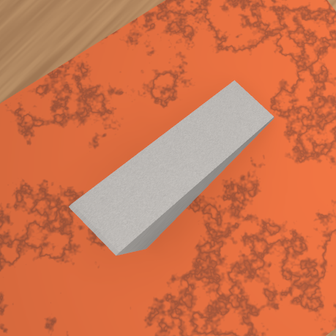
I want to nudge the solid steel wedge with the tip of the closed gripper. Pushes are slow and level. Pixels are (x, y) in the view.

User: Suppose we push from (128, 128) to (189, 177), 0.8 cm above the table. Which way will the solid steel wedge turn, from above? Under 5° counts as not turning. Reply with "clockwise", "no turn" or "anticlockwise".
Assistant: clockwise
